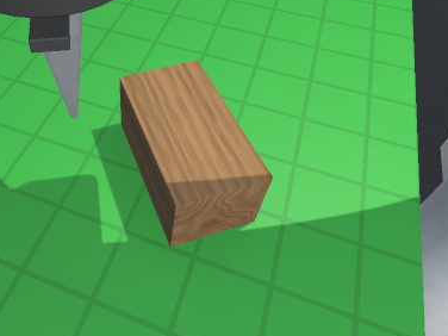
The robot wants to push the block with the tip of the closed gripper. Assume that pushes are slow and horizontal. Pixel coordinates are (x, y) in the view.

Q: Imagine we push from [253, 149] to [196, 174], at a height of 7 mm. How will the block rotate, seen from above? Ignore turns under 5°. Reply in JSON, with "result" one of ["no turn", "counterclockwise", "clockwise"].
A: {"result": "clockwise"}
